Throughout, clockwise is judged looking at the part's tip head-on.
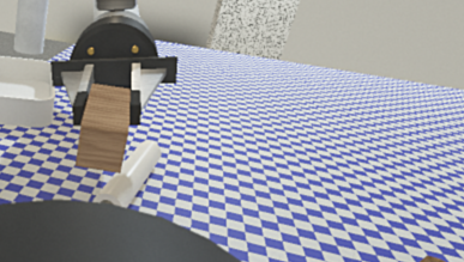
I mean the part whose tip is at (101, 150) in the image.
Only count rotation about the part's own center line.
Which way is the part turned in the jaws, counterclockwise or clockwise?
clockwise
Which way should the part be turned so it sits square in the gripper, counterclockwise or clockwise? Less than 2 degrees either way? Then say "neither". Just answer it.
counterclockwise
